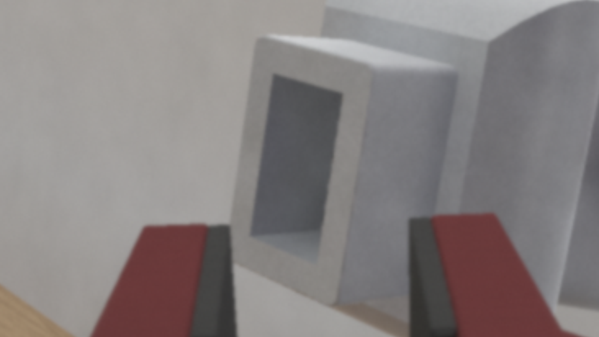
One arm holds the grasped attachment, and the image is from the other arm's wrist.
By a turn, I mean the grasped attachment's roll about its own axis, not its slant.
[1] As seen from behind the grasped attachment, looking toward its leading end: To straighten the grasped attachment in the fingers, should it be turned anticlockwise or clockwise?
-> Clockwise

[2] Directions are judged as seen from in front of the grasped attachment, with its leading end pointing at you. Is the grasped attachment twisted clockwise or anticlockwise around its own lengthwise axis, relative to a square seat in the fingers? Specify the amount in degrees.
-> Clockwise, 12 deg

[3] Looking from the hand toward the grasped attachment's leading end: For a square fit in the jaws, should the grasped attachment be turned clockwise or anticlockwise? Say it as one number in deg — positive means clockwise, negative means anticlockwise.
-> +12
